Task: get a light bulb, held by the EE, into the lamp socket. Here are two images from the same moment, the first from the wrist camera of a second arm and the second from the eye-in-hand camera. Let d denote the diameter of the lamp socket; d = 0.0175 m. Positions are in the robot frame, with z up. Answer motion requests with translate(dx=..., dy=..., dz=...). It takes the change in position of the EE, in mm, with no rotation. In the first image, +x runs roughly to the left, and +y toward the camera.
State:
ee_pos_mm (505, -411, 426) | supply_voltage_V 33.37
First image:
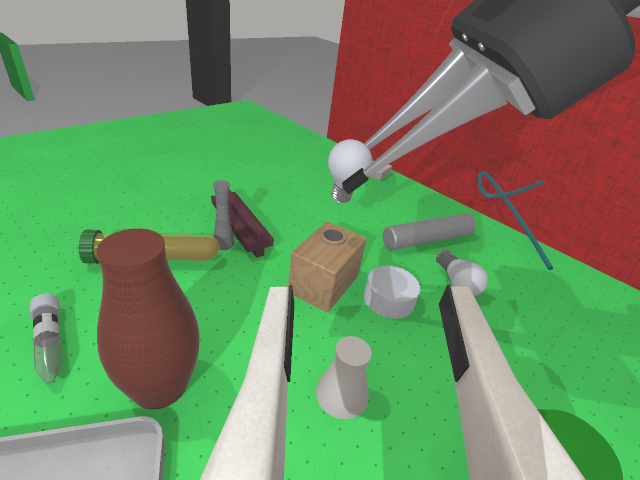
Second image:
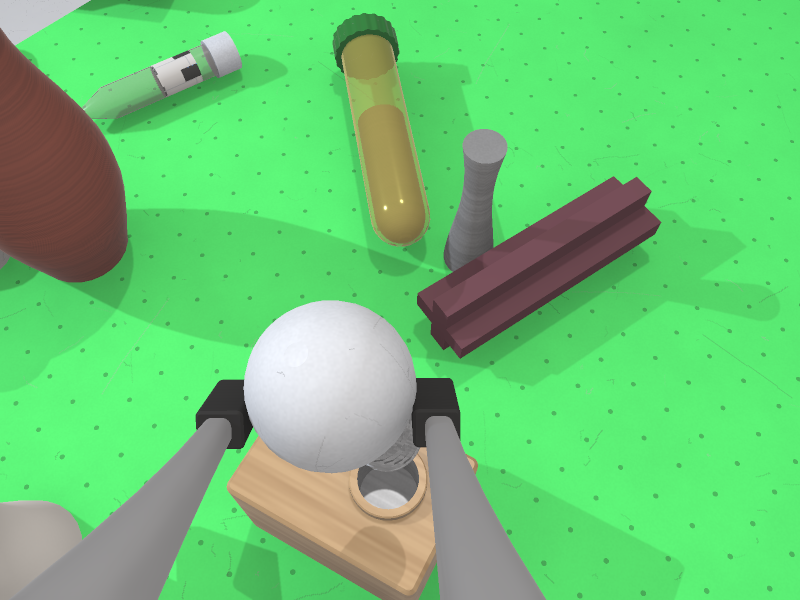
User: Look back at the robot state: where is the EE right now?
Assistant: (505, -411, 426)

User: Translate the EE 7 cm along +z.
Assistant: translate(dx=0, dy=0, dz=70)
